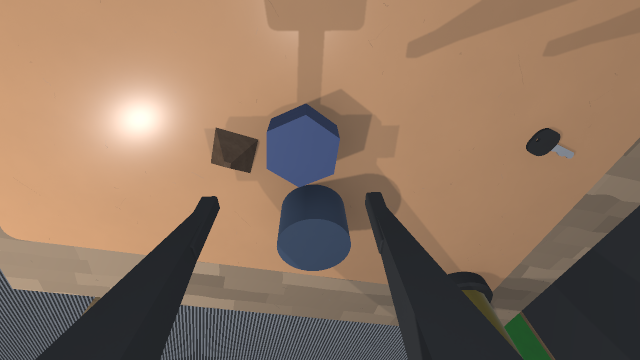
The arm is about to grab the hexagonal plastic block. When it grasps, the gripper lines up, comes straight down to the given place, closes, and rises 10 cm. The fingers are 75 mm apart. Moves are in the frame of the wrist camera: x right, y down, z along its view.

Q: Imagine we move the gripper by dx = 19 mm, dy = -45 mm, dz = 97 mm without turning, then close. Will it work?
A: No.

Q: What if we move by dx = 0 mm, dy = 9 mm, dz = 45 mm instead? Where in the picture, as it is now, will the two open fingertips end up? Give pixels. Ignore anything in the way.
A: (244, 209) and (354, 206)

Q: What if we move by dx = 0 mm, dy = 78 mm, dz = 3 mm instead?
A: (221, 350) and (364, 344)

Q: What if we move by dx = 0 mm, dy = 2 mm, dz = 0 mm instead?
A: (218, 206) and (365, 202)

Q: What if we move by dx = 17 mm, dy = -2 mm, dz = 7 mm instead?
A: (255, 196) and (393, 193)

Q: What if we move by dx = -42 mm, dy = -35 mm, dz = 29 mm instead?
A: (168, 141) and (289, 139)

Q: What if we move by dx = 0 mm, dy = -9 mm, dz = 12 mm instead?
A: (227, 183) and (361, 180)

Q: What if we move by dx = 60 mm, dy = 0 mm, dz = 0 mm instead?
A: (337, 202) and (481, 198)

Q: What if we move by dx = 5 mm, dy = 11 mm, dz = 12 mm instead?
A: (236, 220) and (370, 216)
